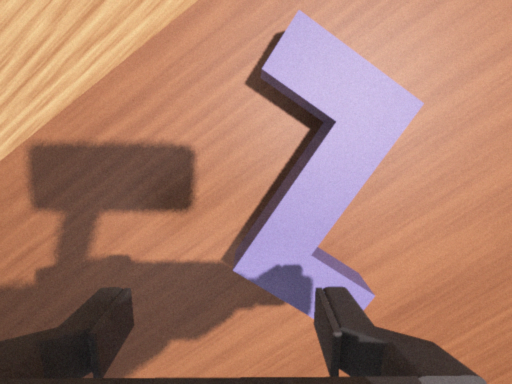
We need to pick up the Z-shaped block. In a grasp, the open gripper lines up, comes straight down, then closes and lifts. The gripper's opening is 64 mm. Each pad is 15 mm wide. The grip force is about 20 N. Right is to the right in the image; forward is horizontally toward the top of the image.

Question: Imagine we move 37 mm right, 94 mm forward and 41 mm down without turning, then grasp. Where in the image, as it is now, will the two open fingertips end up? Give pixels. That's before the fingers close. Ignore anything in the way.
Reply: (241, 48) and (391, 49)

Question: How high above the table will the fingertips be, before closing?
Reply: 15 mm

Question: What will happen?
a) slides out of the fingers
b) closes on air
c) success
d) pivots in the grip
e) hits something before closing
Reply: a

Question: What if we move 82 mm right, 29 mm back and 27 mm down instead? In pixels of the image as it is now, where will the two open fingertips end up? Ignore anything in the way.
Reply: (338, 328) and (476, 327)

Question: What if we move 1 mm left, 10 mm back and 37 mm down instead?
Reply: (162, 280) and (296, 279)

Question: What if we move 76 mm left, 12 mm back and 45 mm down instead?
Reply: (17, 277) and (145, 276)

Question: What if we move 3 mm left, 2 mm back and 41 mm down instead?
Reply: (160, 262) and (291, 262)
